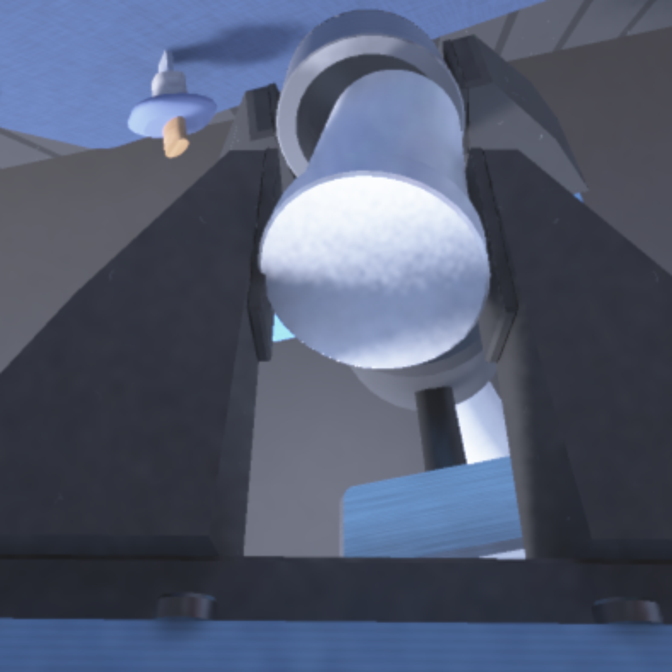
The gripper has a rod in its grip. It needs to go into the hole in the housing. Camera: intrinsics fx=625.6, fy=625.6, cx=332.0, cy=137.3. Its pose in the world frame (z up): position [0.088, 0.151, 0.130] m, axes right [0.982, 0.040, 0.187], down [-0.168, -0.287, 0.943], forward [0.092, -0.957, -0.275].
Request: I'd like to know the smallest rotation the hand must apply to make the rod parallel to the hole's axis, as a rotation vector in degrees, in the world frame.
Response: [2, 5, -6]
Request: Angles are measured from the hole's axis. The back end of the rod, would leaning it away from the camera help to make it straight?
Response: Yes
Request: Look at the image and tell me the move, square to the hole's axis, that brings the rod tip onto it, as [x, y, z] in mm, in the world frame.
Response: [-4.6, -0.3, -0.8]
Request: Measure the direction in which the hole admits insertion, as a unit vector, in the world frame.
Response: [0.16, -0.77, -0.62]
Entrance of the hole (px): (370, 126)
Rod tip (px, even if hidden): (394, 128)
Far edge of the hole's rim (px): (381, 191)
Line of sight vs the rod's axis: 21 degrees
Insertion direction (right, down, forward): [0.01, -0.39, 0.92]
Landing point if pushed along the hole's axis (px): (394, 125)
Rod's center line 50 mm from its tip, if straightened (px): (427, 283)
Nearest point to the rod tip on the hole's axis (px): (370, 129)
